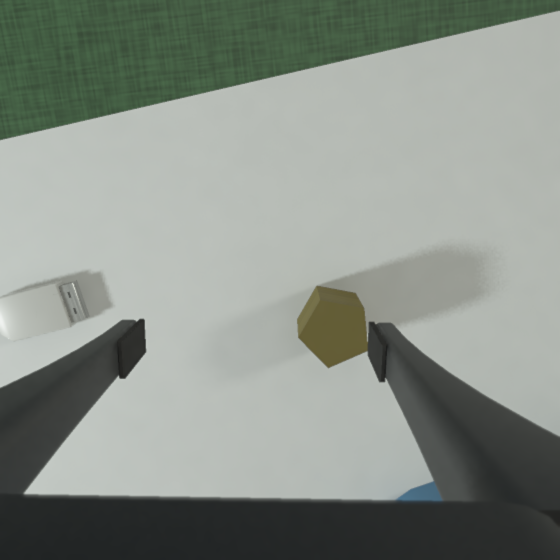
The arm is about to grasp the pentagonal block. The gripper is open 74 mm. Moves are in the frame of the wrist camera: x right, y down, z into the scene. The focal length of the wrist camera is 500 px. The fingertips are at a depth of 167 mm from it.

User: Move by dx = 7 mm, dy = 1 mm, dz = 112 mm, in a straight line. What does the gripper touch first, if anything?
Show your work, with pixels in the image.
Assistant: Path of the gripper's tip: [256, 336] to [278, 315]
Height above the table: 113 mm to 4 mm
After 84 mm, a finger hits the pentagonal block at [349, 330].
Answer: The pentagonal block
